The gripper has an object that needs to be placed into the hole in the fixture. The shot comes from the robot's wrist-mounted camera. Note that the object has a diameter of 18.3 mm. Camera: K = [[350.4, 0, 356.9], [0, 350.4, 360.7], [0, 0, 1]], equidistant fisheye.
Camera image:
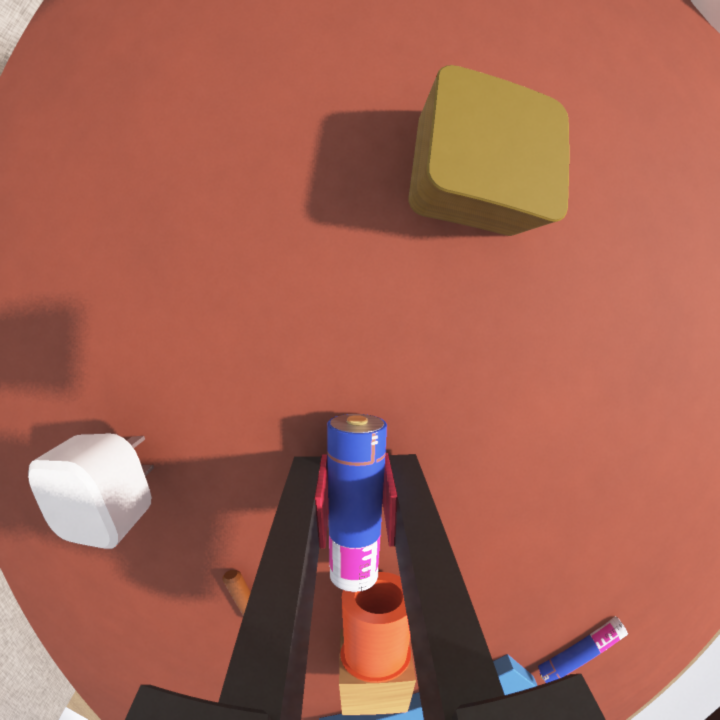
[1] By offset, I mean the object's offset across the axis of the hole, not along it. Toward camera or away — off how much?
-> 4.8 mm away from the camera.

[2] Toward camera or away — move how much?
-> 4.8 mm toward the camera.

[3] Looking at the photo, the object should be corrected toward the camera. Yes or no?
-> Yes

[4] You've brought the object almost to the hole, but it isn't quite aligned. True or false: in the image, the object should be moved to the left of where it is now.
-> False
